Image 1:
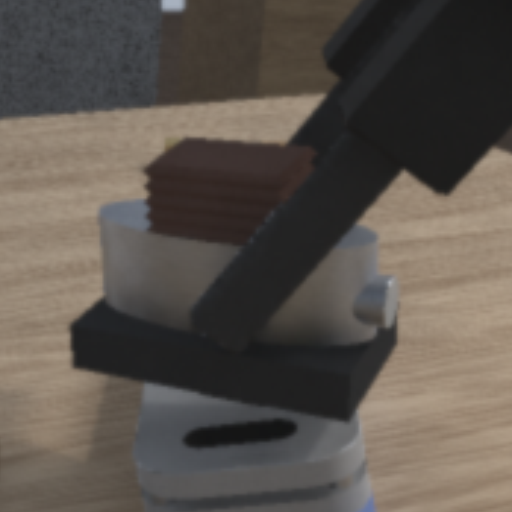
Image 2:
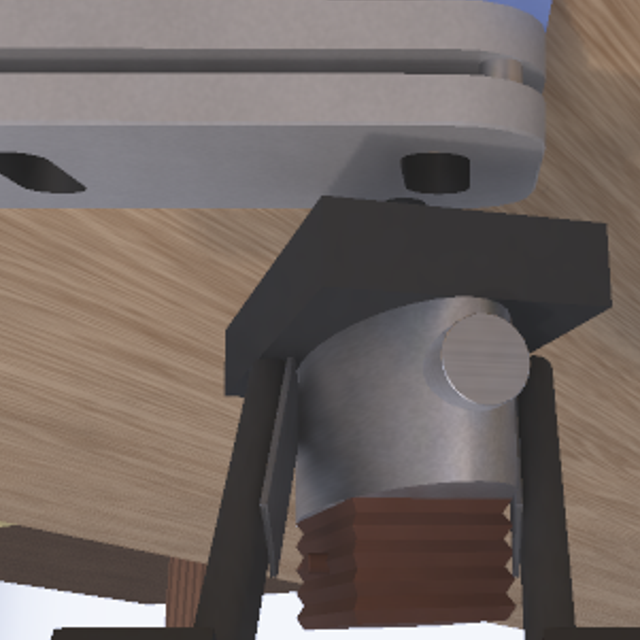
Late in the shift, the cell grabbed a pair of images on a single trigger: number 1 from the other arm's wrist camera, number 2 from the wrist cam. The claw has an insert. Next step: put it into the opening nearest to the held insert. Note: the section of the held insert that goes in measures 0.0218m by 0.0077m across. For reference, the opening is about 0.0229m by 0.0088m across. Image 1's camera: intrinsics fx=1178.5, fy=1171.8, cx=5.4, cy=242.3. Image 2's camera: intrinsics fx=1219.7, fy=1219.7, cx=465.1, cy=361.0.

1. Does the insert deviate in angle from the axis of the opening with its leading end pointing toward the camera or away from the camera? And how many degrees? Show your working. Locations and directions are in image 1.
If it were straight, the insert would be seen about 63° from end-on
It's seen about 61° from end-on
Its tail end leans 63 - 61 = 2° toward the camera, so its leading end points away from the camera
So: away, 2°
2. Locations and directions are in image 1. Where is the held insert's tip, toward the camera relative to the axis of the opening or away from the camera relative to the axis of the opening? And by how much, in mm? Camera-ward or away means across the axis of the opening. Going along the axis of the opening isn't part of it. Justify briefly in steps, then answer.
Image 1: leading end at (234, 394), opening at (239, 433)
Image 2: leading end at (390, 219), opening at (436, 174)
Let g be the gap along the axis, d the offset away from image 1's camera, and s the offset to the right in image 1
s ≈ 0.5 mm
In image 1 it looks 8.0 mm out along the axis: 0.88 g + 0.48 d = 8.0
In image 2 it looks -5.9 mm across the axis (right is positive): -0.99 d - 0.12 s = -5.9
Solving: g = 5.9 mm, d = 5.9 mm
So: away, 5.9 mm
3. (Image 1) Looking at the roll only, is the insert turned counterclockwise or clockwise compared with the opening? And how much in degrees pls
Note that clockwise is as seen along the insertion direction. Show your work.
Across its leading end, its midline runs from (197, 386) to (272, 401)
Matched to the opening, that would run from (194, 393) to (275, 394)
So it's rolled about 21° clockwise
So: clockwise, 21°
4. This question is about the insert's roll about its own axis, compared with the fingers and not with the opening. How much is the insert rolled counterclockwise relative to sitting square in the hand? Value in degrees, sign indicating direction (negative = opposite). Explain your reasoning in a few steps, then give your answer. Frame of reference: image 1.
Across its leading end, its midline runs from (197, 386) to (272, 401)
Square in the fingers, that would run from (194, 393) to (275, 394)
So it's rolled about 21° clockwise
So: -21
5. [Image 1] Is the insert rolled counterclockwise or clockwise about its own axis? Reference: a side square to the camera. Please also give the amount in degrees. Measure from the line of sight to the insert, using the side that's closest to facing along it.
clockwise, 22°
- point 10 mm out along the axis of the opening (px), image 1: (231, 389)
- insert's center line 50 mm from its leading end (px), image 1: (229, 161)
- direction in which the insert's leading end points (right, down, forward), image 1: [0.09, 0.93, 0.37]
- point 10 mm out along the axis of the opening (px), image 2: (436, 251)
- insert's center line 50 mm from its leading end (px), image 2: (399, 613)
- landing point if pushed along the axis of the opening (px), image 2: (390, 174)
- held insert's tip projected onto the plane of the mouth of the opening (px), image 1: (239, 419)
